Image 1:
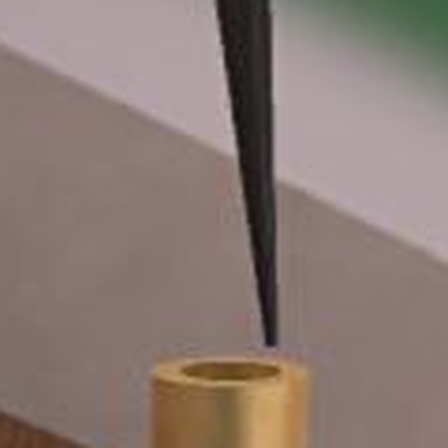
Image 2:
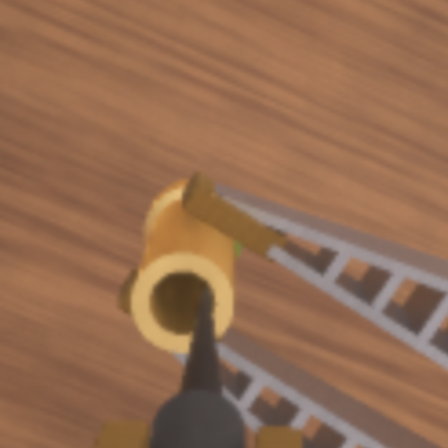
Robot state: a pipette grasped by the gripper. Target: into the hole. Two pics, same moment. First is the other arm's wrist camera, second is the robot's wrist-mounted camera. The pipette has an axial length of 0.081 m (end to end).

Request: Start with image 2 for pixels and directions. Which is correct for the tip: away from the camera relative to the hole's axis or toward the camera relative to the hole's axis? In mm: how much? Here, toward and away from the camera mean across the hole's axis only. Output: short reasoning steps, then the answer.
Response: Image 2: tip at (206,291), hole at (182,303)
Image 1: tip at (271,346), hole at (230,370)
Let g be the gap along the axis, d the offset away from image 2's camera, and s the offset to the right in image 2
s ≈ 3.3 mm
In image 2 it looks -2.2 mm out along the axis: 0.27 g + 0.96 d - 0.03 s = -2.2
In image 1 it looks 2.3 mm out along the axis: 0.98 g - 0.07 d - 0.18 s = 2.3
Solving: g = 2.7 mm, d = -3.0 mm
Answer: 3.0 mm toward

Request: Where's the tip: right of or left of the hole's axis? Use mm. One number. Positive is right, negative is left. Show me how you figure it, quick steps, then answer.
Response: Tip at (206,291), hole at (182,303)
Gap along the axis ≈ 2.8 mm
Pushed straight in, it lands at (207,286)
Its miss has a component of 22.1 px right
Scale that way ≈ 6.78 px/mm
Offset = 22.1 / 6.78 = 3.3 mm
Answer: 3.3

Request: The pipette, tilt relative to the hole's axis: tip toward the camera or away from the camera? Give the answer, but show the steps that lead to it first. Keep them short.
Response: If it were straight, the pipette would be seen about 15° from end-on
It's seen about 22° from end-on
Its tail end leans 22 - 15 = 7° away from the camera, so its tip points toward the camera
Answer: Toward

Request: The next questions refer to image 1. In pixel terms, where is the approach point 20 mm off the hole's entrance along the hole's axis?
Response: (232,162)

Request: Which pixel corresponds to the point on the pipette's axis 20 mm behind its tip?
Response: (254,135)

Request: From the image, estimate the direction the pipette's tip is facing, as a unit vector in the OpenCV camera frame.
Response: [0.07, 0.98, 0.20]

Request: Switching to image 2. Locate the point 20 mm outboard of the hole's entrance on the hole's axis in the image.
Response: (175,343)

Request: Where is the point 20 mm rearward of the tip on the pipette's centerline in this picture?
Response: (203,348)

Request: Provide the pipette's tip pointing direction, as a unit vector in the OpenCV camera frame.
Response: [0.00, -0.27, 0.96]

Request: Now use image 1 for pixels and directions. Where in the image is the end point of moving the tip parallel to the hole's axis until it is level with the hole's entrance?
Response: (271,375)
